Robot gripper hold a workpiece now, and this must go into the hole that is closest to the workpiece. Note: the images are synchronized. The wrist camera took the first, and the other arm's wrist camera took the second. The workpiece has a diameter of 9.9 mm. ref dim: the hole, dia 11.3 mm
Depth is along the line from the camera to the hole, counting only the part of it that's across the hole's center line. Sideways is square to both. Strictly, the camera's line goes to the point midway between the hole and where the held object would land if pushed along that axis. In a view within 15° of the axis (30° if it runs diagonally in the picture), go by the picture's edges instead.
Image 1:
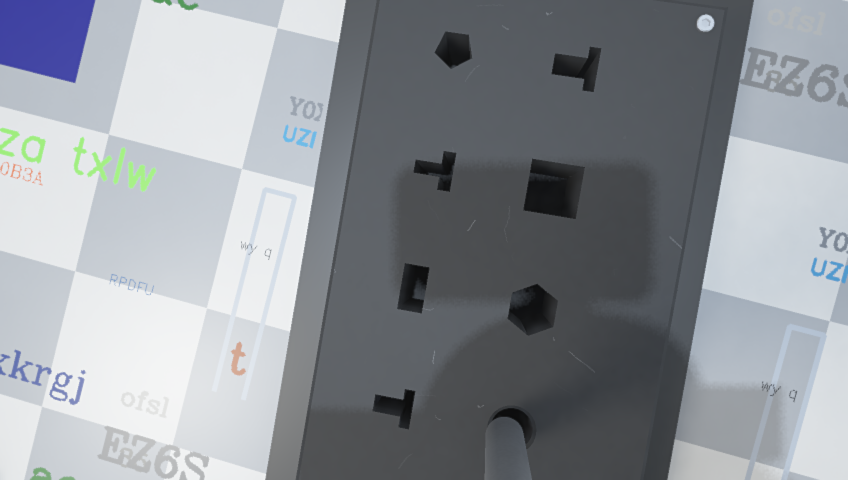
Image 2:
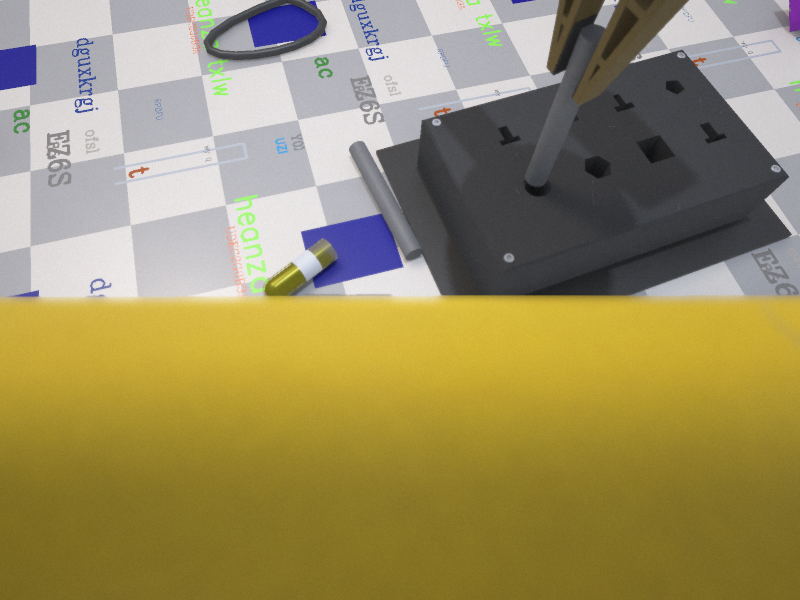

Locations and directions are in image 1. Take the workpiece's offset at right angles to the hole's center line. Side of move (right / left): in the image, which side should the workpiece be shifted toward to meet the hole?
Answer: Right

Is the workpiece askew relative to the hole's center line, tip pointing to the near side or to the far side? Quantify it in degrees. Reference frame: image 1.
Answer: 1 degree to the far side

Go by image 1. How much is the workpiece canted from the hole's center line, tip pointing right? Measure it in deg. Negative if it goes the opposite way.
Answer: 1
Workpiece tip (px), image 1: (504, 435)
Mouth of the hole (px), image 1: (511, 429)
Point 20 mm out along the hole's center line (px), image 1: (515, 454)
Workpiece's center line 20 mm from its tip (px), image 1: (506, 460)
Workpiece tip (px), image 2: (535, 178)
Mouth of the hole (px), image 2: (537, 185)
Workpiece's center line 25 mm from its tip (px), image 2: (551, 139)
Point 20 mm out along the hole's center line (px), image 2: (549, 157)
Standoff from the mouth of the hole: 4 mm
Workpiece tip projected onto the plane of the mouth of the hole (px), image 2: (533, 183)
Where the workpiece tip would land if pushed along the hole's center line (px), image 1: (503, 431)

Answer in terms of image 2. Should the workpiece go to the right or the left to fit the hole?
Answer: It should go to the right.

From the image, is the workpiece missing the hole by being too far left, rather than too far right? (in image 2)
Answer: Yes
